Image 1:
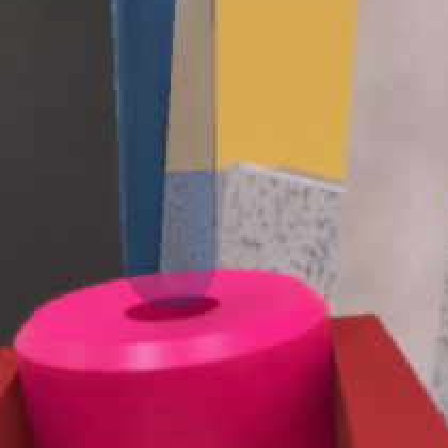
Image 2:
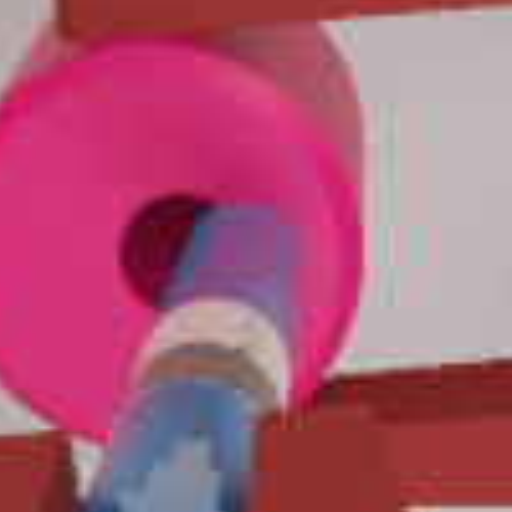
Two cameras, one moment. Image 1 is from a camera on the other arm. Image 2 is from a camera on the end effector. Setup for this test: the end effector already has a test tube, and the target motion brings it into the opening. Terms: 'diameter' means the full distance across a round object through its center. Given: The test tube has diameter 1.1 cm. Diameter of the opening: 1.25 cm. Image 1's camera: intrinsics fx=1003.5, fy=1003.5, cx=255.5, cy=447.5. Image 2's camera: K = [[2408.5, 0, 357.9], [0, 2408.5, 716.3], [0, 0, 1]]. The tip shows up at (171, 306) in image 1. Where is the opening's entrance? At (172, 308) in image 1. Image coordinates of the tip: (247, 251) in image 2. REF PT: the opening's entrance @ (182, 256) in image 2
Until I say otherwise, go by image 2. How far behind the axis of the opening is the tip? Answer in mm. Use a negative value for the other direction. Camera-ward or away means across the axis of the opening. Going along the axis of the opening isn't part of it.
-2.4
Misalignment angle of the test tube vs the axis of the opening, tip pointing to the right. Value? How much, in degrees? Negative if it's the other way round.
+1
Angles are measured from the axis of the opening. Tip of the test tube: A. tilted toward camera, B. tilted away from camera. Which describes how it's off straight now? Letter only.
B
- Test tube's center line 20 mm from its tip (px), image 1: (167, 134)
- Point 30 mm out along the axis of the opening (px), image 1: (139, 57)
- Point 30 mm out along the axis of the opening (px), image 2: (158, 354)
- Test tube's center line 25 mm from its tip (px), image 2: (234, 301)
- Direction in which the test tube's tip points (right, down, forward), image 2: [0.00, -0.35, 0.94]
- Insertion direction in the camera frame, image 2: [0.00, -0.45, 0.89]
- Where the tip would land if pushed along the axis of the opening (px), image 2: (248, 246)
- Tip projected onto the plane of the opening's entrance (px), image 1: (173, 321)
